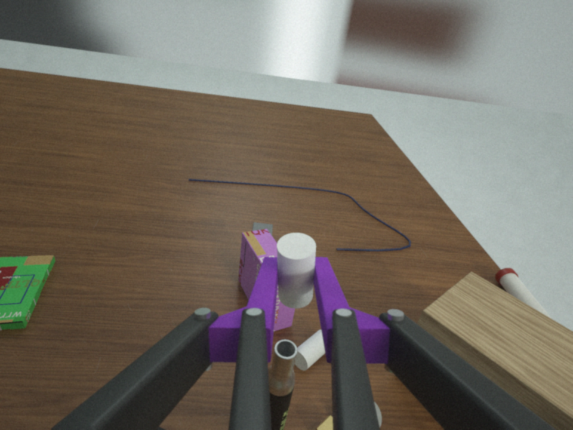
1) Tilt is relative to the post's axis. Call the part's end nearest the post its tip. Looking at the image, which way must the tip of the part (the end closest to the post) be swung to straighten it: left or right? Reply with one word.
left
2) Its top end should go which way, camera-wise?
Away from the camera.
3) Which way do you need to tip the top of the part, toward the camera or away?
away
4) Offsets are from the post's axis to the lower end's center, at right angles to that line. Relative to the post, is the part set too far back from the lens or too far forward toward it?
Too far back from the lens, 3.3 mm.
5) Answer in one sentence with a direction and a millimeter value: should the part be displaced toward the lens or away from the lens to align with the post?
It should be displaced 3.3 mm toward the lens.
